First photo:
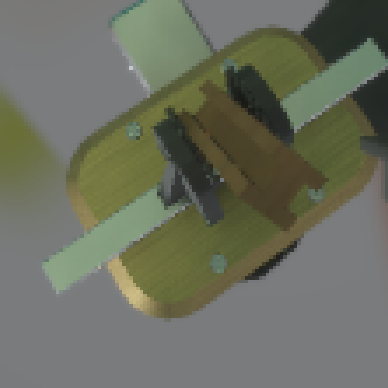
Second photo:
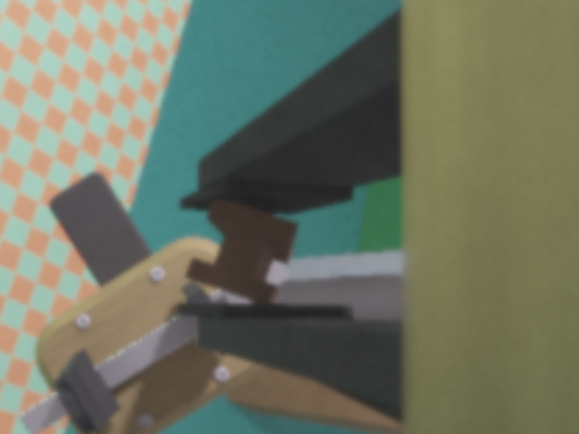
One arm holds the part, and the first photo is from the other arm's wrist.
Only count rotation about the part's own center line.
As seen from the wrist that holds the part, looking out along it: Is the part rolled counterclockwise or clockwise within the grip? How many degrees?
Clockwise, 19°
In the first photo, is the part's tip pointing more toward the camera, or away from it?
Toward
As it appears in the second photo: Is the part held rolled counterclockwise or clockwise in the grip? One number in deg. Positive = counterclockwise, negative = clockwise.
-19
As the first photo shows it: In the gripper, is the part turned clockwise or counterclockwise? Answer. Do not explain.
Counterclockwise
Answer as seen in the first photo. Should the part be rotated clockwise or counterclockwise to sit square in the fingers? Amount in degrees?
Clockwise, 19°
